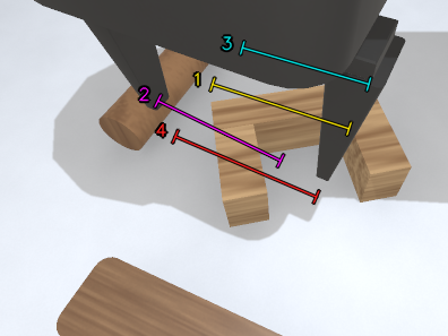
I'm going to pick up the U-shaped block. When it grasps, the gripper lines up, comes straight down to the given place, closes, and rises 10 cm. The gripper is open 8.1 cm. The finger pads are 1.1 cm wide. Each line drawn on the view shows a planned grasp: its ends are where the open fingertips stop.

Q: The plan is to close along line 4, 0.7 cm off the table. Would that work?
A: Yes
